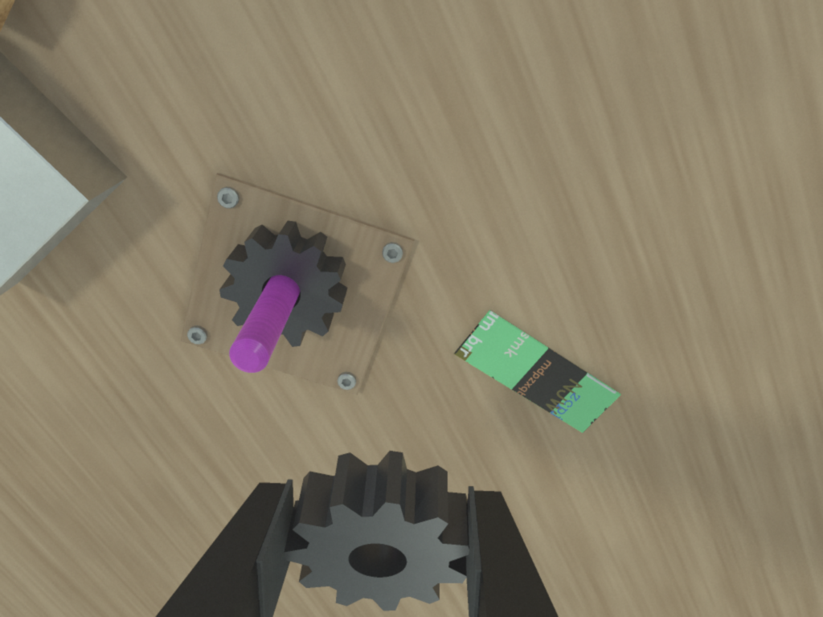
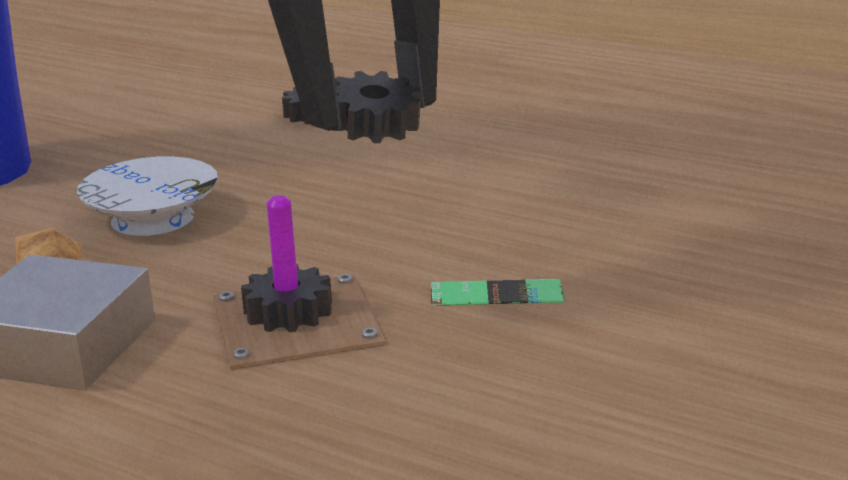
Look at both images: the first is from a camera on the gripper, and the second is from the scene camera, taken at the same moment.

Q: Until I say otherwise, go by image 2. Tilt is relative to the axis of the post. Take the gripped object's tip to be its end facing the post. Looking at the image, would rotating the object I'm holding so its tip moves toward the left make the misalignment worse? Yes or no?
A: Yes

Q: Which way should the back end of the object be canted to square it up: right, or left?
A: It should be canted left.

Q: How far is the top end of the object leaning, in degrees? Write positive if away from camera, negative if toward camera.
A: -9°

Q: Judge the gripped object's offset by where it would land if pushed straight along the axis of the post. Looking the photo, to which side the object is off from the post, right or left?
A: Right
